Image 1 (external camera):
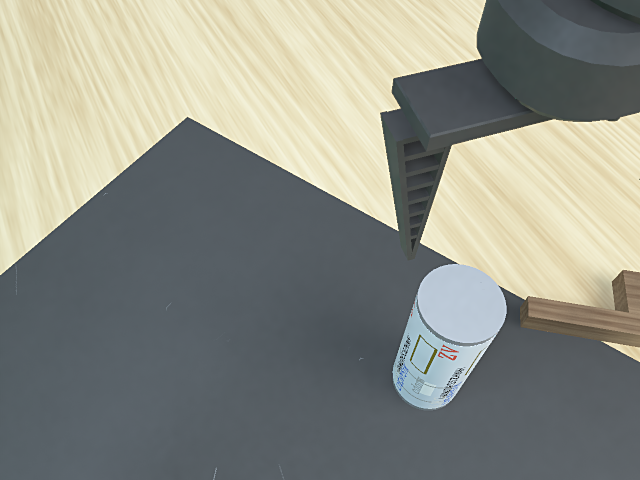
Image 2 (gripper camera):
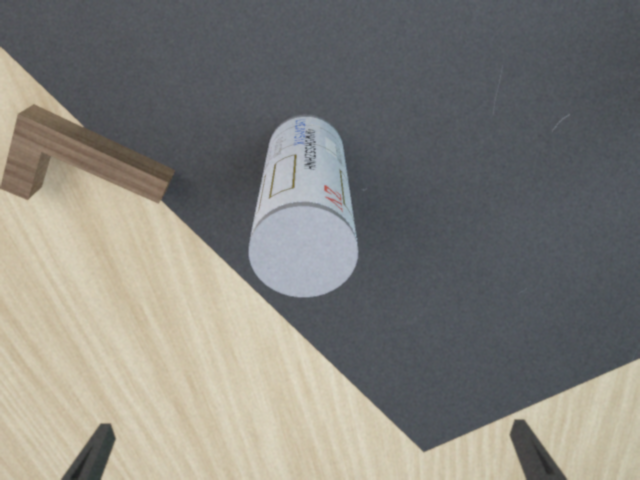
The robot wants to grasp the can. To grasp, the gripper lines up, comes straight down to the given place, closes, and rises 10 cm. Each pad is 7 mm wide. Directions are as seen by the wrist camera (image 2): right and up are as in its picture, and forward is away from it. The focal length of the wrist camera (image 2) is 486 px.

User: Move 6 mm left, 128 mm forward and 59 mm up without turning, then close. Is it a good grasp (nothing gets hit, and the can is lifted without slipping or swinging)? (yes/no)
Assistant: yes

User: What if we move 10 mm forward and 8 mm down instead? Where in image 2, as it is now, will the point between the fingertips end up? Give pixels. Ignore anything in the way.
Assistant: (314, 441)

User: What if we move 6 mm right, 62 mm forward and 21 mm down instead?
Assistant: (330, 420)

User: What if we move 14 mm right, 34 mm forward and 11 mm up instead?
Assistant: (356, 358)
